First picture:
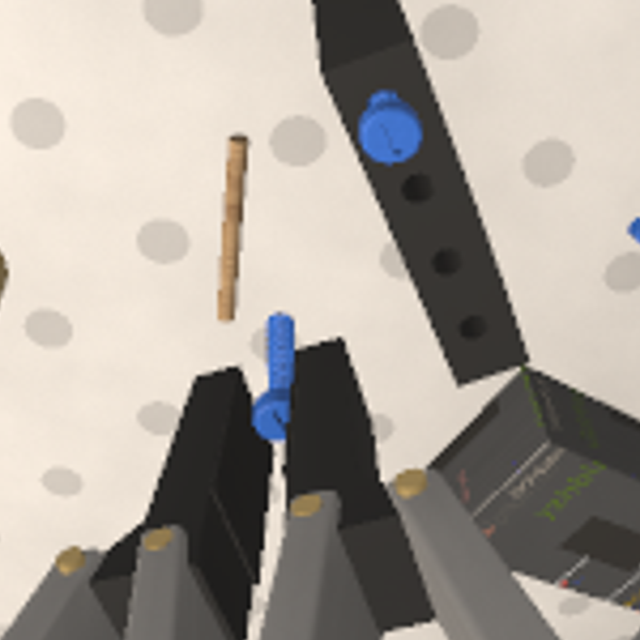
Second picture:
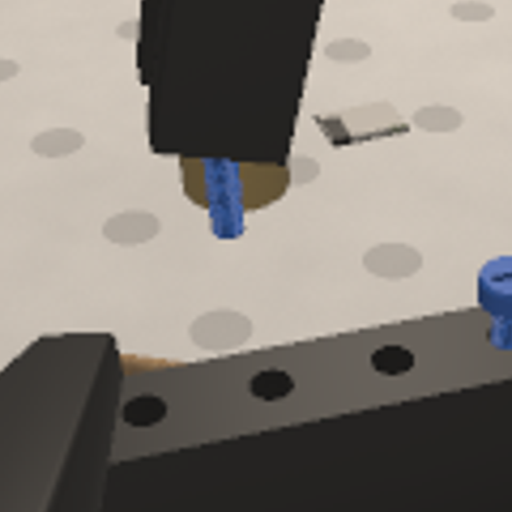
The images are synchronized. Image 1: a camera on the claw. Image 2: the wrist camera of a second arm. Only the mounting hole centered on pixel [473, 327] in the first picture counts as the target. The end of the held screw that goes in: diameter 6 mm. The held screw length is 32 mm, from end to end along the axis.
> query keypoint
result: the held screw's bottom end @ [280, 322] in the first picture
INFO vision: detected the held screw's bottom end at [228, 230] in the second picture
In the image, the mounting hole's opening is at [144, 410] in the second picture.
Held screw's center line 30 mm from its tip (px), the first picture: [283, 417]
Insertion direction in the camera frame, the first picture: [-0.07, -0.57, 0.82]
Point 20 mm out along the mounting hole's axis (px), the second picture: [124, 310]
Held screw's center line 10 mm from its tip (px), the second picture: [223, 182]
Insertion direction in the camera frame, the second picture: [0.00, 0.70, 0.71]
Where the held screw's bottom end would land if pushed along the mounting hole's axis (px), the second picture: [229, 242]
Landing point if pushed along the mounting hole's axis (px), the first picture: [280, 315]
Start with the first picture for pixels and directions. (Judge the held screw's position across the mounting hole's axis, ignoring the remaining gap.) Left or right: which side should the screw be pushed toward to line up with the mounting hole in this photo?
right
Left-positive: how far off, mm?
42.6 mm
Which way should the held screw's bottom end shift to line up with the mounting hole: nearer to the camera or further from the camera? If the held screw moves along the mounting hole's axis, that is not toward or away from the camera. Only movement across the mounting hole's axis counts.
Further
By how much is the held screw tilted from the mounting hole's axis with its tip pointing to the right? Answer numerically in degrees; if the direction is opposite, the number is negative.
0.0
